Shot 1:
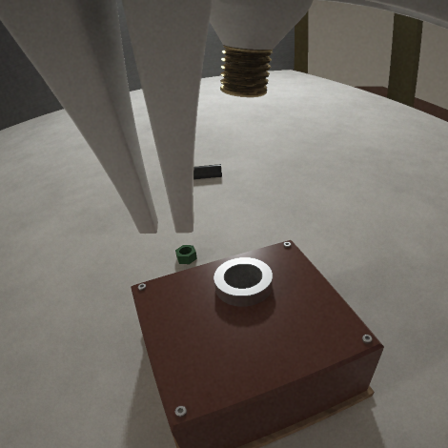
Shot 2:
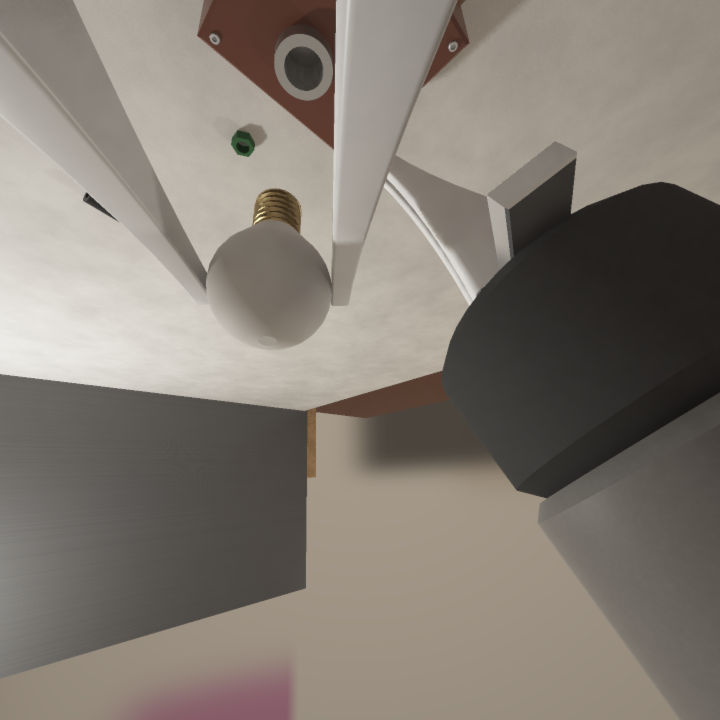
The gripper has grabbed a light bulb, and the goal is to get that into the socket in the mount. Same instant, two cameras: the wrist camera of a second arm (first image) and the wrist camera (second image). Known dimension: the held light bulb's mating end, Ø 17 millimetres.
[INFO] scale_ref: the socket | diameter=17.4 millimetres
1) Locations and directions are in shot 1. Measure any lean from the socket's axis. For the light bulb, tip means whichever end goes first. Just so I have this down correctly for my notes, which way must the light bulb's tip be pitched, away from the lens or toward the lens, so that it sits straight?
Toward

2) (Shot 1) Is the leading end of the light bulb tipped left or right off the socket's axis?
left

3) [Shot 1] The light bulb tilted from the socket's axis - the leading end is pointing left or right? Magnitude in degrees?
left, 7 degrees

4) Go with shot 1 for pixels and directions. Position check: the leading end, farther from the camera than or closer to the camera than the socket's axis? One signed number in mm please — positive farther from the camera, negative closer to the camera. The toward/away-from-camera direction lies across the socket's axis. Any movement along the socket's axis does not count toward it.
7.5

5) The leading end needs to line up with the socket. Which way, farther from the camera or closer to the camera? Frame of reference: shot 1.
closer
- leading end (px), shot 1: x=243, y=91
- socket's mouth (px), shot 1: x=243, y=275
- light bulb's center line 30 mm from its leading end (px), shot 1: x=252, y=9
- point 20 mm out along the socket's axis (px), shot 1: x=240, y=238
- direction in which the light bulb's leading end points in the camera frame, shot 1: [-0.11, 0.68, 0.72]
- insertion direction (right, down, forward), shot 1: [0.03, 0.74, 0.68]
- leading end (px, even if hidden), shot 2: x=278, y=207
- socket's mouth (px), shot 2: x=304, y=69
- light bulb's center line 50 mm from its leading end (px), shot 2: x=269, y=318
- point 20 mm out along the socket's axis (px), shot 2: x=303, y=100
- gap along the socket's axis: 78.1 mm
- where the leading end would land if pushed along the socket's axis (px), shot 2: x=285, y=69
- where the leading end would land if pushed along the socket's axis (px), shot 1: x=250, y=264

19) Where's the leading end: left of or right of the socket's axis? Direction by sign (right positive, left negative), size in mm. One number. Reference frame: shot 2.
-8.2
